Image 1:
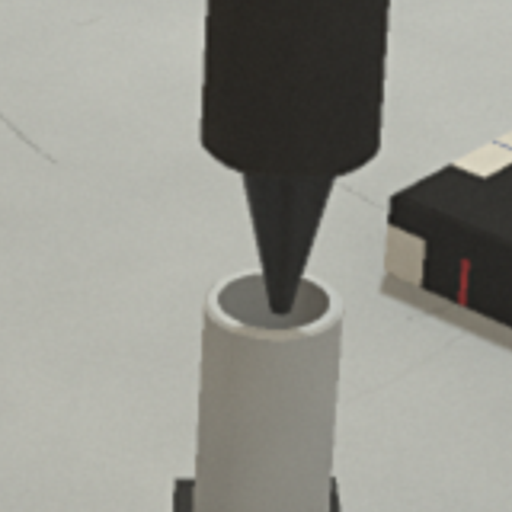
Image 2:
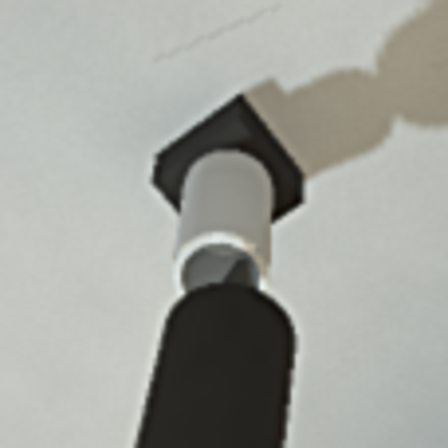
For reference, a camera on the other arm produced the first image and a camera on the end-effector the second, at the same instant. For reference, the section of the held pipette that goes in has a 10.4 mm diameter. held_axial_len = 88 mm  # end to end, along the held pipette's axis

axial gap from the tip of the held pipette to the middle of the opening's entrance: 1.4 mm
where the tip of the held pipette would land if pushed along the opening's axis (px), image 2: (242, 260)
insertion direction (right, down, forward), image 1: [-0.08, 0.94, 0.34]
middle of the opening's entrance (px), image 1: (274, 300)
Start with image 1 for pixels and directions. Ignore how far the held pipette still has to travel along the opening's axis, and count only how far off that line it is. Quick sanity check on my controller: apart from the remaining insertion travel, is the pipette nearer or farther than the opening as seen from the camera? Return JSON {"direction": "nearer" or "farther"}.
{"direction": "nearer"}
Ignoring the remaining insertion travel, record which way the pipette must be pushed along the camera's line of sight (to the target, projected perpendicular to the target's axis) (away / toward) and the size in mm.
Away, 4.2 mm
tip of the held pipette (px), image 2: (242, 265)
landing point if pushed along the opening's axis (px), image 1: (280, 322)
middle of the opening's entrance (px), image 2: (220, 278)
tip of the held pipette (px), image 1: (280, 310)
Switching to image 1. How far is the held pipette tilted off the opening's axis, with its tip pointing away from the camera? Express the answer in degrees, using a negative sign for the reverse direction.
-4.4
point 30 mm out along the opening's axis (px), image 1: (291, 26)
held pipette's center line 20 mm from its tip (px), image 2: (227, 348)
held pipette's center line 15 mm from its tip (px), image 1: (288, 169)
